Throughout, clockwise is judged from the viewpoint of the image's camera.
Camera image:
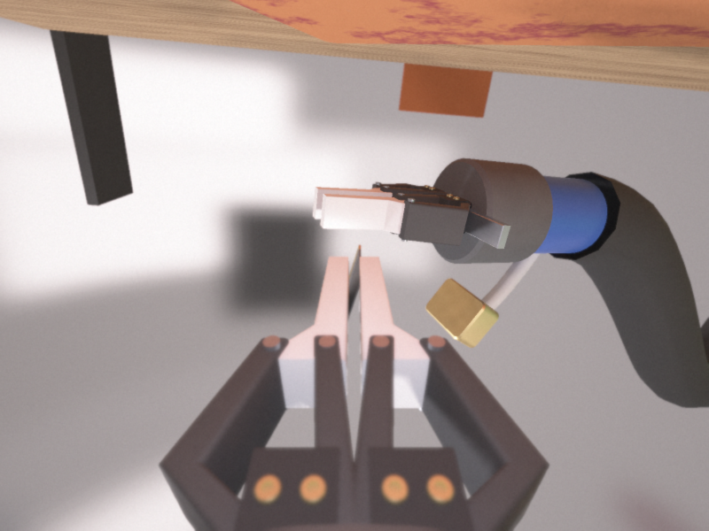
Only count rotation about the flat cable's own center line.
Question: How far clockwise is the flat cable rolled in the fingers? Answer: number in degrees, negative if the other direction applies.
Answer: 15

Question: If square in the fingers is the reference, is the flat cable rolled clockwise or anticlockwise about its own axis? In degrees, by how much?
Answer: 15 deg clockwise
